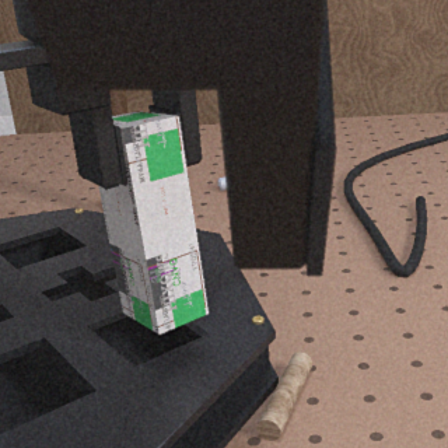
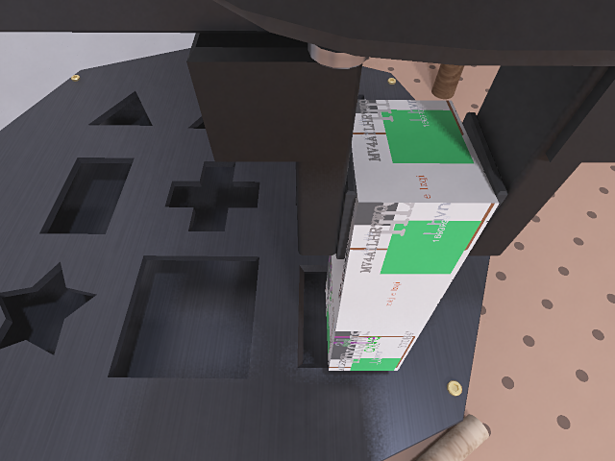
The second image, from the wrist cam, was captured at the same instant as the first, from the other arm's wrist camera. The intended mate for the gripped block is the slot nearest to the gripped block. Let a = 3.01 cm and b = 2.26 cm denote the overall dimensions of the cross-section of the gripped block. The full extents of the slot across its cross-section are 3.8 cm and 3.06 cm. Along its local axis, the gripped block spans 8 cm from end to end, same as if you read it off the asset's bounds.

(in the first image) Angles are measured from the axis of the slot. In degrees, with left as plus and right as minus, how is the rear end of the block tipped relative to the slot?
+1.9°
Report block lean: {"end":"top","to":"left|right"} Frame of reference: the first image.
{"end":"top","to":"left"}
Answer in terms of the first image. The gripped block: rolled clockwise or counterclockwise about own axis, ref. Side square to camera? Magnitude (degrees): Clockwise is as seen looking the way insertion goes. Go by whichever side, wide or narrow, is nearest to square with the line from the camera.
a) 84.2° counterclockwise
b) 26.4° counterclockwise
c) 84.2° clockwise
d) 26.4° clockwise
b
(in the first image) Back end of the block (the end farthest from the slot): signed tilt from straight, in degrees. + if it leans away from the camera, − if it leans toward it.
4.9°
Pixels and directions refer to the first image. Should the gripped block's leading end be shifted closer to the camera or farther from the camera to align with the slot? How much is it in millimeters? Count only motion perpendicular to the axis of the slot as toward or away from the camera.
Farther, 7 mm
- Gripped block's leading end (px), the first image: [165, 313]
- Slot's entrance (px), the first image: [147, 329]
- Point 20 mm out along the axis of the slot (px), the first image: [140, 287]
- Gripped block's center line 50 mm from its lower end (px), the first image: [144, 195]
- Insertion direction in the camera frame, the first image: [0.05, 0.92, 0.39]
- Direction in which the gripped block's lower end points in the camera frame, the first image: [0.10, 0.94, 0.32]
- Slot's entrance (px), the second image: [342, 312]
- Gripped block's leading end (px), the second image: [358, 327]
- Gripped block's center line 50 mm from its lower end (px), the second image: [383, 241]
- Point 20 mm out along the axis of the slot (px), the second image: [347, 291]
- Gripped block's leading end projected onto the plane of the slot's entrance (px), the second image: [355, 336]
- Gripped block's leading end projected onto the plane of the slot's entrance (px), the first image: [168, 334]
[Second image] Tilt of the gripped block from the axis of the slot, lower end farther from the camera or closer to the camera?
Closer
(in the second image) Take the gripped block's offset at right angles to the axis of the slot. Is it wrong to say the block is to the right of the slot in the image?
No
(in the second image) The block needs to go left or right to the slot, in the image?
Left
